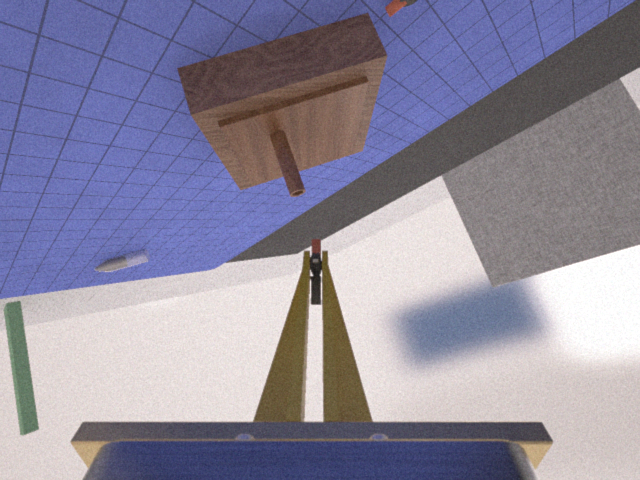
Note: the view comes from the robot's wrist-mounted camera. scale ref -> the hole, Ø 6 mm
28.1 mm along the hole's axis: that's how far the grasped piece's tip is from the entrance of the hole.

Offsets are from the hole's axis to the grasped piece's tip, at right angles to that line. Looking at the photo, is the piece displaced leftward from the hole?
No
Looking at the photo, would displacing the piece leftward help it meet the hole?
Yes
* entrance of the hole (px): [297, 193]
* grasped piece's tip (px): [316, 240]
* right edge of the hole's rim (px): [303, 191]
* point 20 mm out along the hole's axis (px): [309, 226]
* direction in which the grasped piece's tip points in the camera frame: [0.00, -0.97, 0.26]
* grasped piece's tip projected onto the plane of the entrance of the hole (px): [299, 193]
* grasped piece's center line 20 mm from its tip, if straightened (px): [328, 275]
